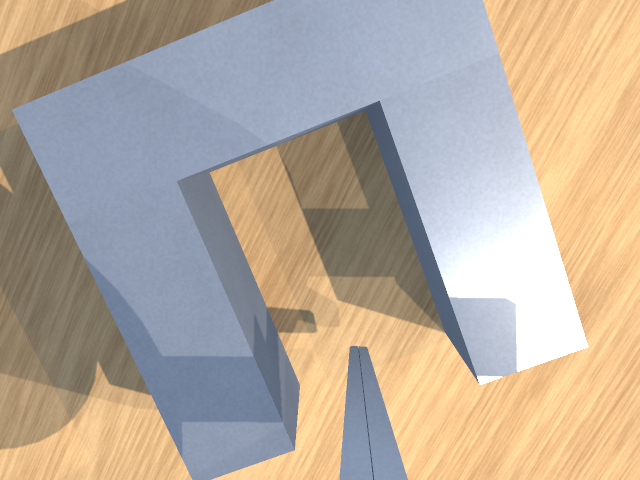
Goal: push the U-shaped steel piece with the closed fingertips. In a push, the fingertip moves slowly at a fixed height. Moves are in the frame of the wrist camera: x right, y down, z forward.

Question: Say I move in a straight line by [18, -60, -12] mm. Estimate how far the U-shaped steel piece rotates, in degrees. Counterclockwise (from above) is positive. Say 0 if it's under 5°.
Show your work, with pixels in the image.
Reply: The push goes from [357, 354] to [437, 105].
In the image, it goes mostly up.
The center of mass is at [304, 197].
The push's line passes right of the center of mass.
Pushing up, right of the center of mass, turns it counterclockwise.
Answer: 21

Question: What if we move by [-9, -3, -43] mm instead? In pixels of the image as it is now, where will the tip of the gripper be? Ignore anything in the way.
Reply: [325, 393]

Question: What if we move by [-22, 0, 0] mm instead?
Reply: [270, 354]
